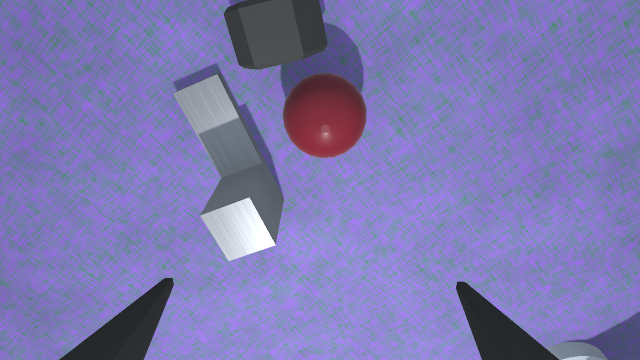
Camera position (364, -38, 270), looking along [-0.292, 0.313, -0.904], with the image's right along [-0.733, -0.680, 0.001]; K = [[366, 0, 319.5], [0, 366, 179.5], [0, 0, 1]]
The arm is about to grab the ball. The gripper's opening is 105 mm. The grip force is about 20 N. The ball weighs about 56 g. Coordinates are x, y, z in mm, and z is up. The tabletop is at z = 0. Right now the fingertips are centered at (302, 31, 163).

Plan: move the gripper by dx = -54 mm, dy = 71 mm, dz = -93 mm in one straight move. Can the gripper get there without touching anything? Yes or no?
Yes

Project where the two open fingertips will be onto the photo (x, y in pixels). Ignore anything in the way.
(229, 291) and (379, 292)

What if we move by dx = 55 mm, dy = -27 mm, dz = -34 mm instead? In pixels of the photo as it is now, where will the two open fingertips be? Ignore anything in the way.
(122, 105) and (394, 110)

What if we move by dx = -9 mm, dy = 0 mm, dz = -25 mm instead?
(212, 253) and (450, 256)

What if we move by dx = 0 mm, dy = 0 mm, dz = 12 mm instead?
(160, 305) and (468, 308)

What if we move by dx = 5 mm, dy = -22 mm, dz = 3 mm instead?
(194, 243) and (501, 247)
